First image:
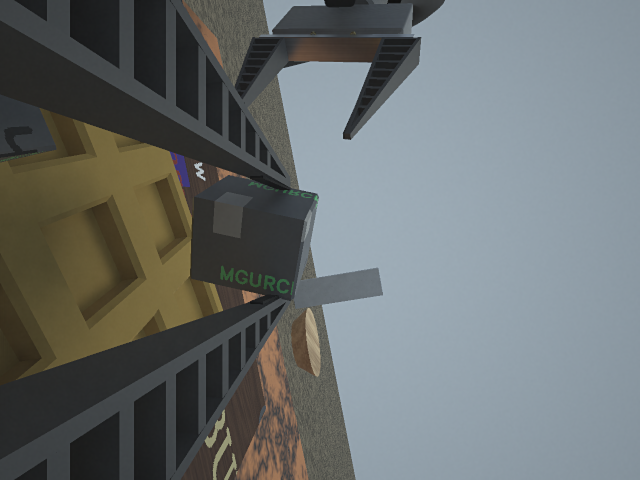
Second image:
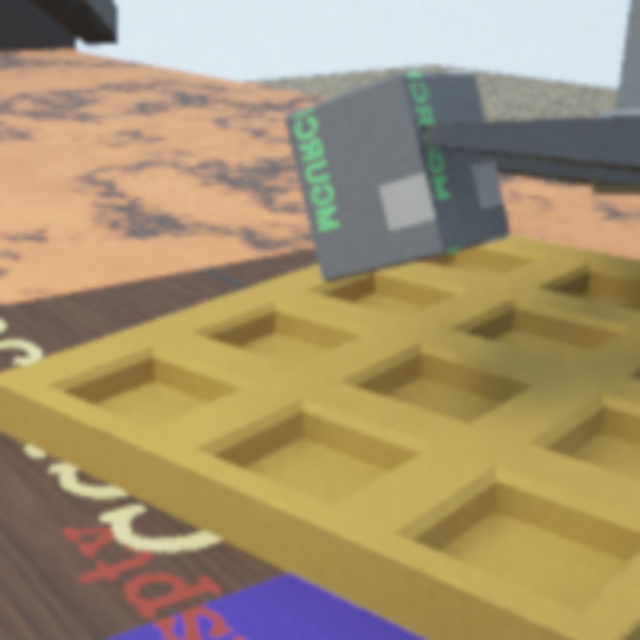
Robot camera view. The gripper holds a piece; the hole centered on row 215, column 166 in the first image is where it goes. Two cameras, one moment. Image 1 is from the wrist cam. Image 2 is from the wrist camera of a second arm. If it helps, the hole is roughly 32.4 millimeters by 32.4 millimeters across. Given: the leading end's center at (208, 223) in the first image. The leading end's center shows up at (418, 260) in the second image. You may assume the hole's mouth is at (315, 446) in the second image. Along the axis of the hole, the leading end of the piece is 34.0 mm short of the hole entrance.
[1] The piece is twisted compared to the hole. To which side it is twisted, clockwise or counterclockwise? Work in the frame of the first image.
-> Counterclockwise
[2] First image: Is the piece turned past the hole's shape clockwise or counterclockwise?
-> counterclockwise
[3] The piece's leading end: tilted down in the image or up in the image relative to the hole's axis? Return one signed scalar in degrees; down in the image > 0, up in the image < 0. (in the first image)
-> -23
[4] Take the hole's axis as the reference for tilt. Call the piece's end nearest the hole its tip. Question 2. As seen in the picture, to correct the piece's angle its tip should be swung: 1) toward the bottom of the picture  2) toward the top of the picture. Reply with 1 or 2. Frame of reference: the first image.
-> 1
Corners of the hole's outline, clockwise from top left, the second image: (208, 448), (303, 403), (422, 445), (330, 499)
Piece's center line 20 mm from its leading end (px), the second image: (397, 173)
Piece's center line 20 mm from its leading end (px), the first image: (259, 234)
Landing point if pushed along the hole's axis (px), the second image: (408, 399)
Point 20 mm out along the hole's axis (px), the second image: (318, 360)
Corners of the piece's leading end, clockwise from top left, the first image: (192, 198), (225, 177), (220, 242), (190, 274)
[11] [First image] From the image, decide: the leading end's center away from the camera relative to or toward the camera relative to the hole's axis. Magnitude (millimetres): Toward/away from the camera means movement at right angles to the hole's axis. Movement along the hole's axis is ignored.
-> 33.9 mm toward
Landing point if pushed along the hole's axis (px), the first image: (126, 239)
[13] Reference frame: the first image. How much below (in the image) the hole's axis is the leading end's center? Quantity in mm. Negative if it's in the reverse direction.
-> 6.5
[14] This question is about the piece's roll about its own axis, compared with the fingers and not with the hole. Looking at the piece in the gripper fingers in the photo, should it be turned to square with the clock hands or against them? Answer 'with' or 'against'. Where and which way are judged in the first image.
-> with
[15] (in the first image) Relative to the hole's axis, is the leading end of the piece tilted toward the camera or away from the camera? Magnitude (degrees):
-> 1° toward
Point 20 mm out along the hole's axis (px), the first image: (206, 208)
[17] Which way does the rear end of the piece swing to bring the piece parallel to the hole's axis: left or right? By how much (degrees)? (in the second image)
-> 16° right
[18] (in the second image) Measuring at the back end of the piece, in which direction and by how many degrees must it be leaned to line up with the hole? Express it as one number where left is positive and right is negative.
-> -16°
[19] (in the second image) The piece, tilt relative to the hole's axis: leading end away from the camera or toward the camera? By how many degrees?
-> 16° toward
